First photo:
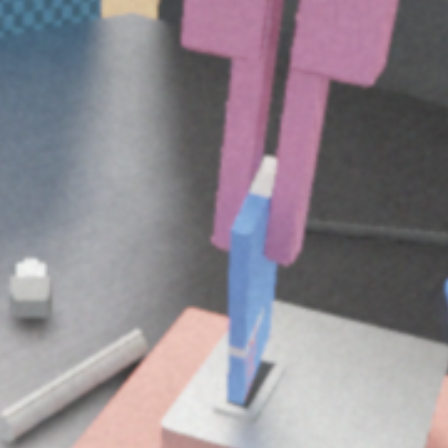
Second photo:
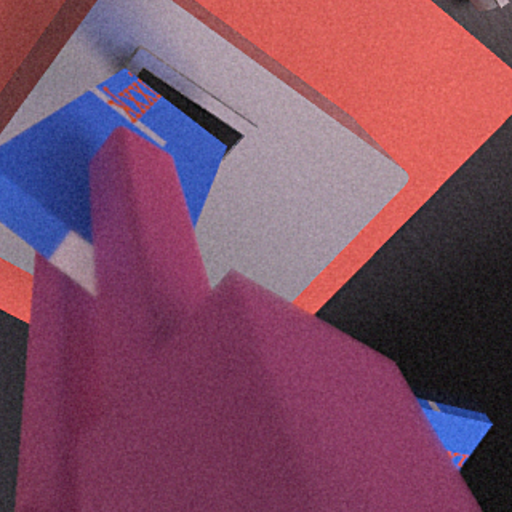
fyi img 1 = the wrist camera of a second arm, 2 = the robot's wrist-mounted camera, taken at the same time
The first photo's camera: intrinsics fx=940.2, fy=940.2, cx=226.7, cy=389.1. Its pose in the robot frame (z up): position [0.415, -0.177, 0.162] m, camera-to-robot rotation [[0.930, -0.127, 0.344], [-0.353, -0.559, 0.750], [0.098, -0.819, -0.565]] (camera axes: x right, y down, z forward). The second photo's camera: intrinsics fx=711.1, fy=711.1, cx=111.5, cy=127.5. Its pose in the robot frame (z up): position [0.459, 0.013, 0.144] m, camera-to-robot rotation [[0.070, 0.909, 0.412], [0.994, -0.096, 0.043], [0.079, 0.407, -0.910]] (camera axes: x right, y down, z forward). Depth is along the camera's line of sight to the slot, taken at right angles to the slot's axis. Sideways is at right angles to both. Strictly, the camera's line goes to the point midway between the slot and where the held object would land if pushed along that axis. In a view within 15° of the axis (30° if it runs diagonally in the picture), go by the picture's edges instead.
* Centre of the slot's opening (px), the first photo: (252, 382)
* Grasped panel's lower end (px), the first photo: (248, 367)
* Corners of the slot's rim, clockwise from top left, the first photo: (255, 357), (275, 362), (248, 409), (226, 402)
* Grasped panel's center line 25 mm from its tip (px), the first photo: (251, 314)
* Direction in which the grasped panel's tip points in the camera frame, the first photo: [-0.01, 0.56, 0.83]
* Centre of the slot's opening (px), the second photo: (184, 114)
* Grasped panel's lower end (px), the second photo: (168, 116)
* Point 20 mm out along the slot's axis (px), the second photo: (202, 155)
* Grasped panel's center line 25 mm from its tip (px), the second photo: (143, 146)
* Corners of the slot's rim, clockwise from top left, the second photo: (143, 68), (242, 136), (223, 158), (124, 92)
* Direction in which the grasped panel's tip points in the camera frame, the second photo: [0.25, -0.22, 0.94]
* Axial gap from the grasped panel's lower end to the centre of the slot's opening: 9 mm
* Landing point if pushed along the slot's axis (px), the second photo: (162, 99)
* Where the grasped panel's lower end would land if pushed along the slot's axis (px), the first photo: (245, 392)
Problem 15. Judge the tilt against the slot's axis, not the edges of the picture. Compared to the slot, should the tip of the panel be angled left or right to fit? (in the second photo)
Left.
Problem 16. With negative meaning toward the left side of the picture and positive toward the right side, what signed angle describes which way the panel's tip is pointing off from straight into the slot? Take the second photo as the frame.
+13°
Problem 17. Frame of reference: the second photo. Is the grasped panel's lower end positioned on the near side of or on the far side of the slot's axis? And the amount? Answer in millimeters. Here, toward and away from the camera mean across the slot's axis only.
Near side, 5 mm
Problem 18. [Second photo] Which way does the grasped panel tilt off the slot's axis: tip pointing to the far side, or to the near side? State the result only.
Far side
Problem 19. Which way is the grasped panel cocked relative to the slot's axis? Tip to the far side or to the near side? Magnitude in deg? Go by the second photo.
Far side, 17°
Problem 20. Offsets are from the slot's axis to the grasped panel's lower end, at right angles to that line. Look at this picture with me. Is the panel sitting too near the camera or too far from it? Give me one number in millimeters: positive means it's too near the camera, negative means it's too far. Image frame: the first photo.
+6 mm
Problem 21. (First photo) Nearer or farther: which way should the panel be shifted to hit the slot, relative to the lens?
Farther
